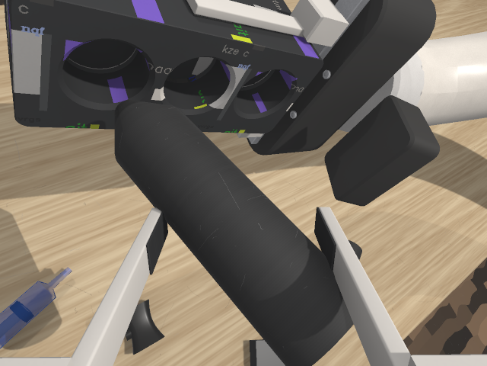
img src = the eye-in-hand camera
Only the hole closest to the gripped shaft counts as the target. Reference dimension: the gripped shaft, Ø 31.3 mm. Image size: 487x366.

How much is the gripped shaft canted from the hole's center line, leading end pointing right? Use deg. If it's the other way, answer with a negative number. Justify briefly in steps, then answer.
Leading end at (125, 109)
50 mm back along its center line: (202, 194)
If it were straight, that would be at (155, 218)
The difference has a component of 51.1 px right
At about 2.9 px/mm, that's 51.1 / 2.9 = 17.6 mm
Its tail end leans asin(17.6 / 50) = 21° that way, so its leading end points left
Final answer: -21
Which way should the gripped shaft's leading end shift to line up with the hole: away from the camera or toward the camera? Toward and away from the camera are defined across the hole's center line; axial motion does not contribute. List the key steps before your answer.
Leading end at (125, 109), hole at (109, 78)
Gap along the axis ≈ 10.7 mm
Pushed straight in, it lands at (120, 90)
Its miss has a component of 14.0 px away from the camera
Scale that way ≈ 1.87 px/mm
Offset = 14.0 / 1.87 = 7.5 mm
Final answer: Toward
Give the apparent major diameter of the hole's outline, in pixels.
87
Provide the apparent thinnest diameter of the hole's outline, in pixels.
63
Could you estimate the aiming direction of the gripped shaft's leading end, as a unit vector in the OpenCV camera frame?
[-0.66, -0.67, 0.32]
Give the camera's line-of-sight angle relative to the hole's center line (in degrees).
43
